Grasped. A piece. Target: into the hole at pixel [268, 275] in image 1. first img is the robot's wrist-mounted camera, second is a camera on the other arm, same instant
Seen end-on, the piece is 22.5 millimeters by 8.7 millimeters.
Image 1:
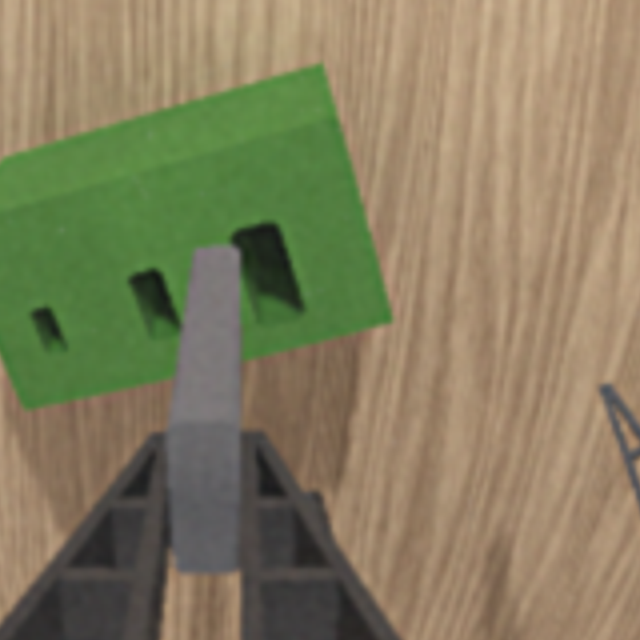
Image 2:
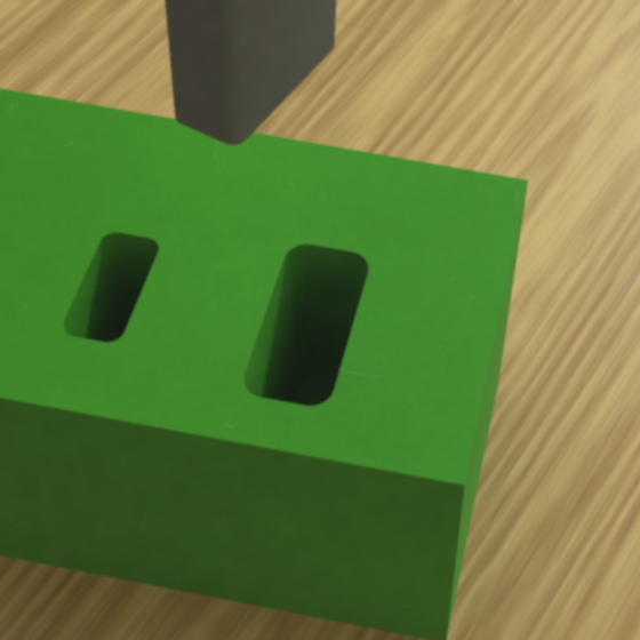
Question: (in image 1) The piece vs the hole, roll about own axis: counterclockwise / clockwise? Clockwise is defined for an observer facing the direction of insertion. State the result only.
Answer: Clockwise
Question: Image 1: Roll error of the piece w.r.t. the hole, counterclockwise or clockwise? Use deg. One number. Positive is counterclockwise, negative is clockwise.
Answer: -16
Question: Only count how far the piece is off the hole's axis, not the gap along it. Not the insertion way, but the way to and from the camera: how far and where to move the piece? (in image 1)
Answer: 8 mm farther from the camera
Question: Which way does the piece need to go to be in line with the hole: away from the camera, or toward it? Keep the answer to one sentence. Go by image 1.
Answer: It needs to go away from the camera.
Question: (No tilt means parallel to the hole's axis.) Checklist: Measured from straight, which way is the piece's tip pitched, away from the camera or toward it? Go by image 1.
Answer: The tip is pitched 6° away from the camera.
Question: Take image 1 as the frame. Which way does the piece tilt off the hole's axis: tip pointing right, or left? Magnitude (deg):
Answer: 1 deg left
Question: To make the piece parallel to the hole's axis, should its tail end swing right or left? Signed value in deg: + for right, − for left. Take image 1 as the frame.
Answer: -1
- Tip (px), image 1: (217, 303)
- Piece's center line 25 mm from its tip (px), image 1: (214, 357)
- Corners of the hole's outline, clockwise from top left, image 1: (226, 232), (277, 218), (308, 317), (259, 330)
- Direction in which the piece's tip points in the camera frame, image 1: [0.04, -0.21, 0.98]
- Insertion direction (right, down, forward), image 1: [0.07, -0.31, 0.95]
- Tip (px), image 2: (257, 79)
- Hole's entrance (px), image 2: (308, 321)
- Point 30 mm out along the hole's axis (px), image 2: (292, 158)
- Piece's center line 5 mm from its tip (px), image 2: (257, 42)
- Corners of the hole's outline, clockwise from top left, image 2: (290, 240), (373, 255), (328, 409), (237, 393)
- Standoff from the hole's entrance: 30 mm
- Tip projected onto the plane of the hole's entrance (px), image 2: (278, 249)
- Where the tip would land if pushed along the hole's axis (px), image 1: (224, 241)
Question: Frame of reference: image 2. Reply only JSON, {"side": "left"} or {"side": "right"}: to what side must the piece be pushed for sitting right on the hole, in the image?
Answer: {"side": "right"}
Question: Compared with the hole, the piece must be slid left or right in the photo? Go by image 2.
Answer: Right
